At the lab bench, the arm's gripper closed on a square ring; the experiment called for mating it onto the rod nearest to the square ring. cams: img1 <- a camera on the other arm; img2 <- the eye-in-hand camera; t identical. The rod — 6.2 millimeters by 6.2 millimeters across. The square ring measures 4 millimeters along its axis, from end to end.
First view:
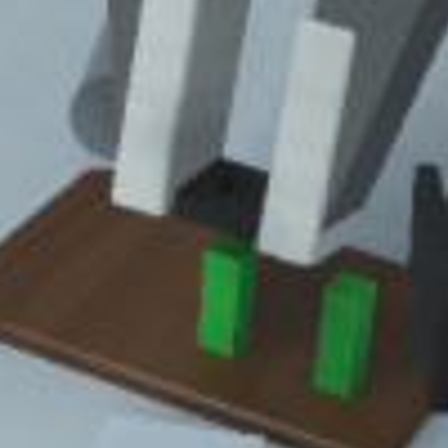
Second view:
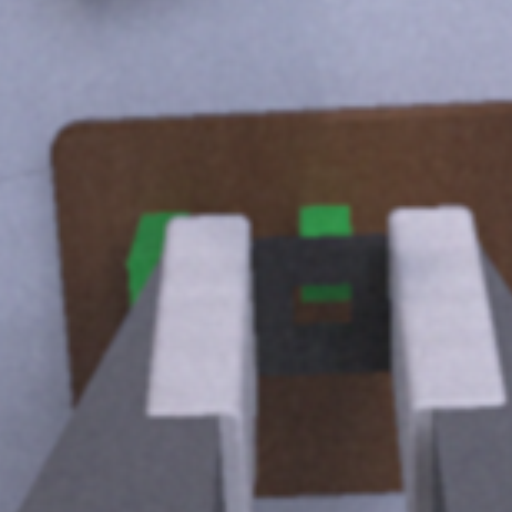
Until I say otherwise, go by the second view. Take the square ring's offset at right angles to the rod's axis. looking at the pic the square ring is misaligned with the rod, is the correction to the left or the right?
to the right
